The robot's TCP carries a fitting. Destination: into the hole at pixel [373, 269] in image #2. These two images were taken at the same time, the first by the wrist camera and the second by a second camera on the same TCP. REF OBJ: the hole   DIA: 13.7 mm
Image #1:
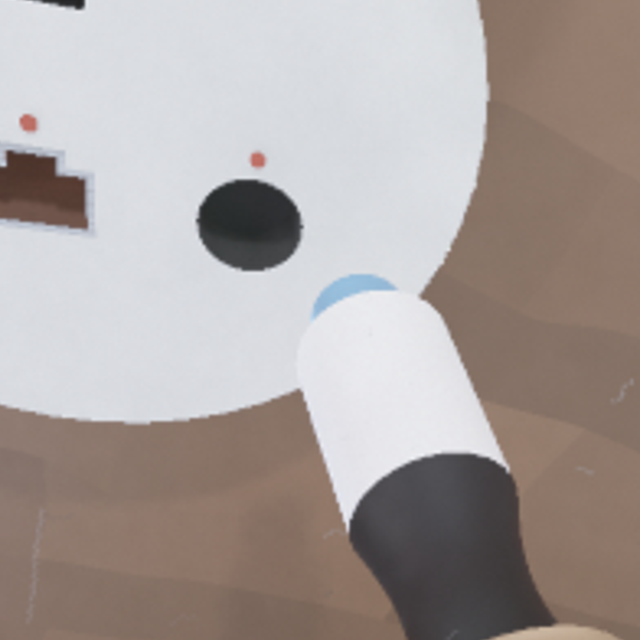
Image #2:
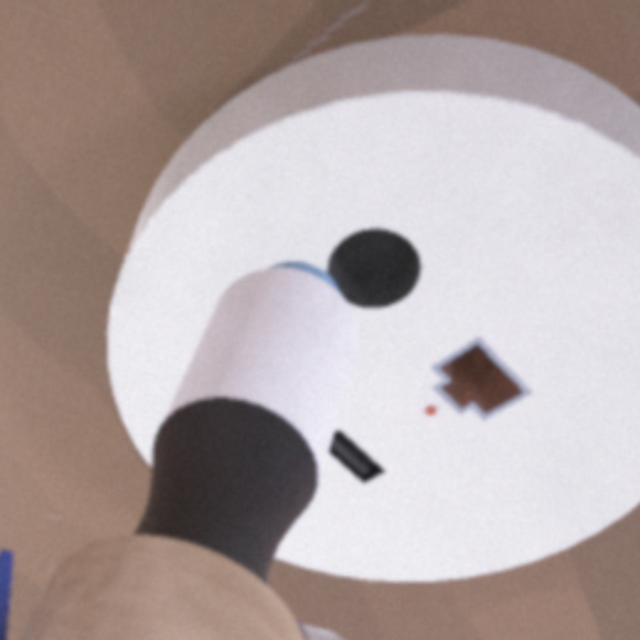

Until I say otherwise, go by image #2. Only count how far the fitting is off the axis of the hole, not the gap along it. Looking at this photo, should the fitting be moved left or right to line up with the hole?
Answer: It should be moved right.

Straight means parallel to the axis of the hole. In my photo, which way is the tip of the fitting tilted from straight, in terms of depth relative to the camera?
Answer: Away from the camera

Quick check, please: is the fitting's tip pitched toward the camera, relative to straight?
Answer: No

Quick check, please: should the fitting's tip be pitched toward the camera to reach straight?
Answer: Yes

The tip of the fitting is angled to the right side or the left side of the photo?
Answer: It is angled to the right side.

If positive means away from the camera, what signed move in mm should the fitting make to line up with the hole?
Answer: +6.3 mm
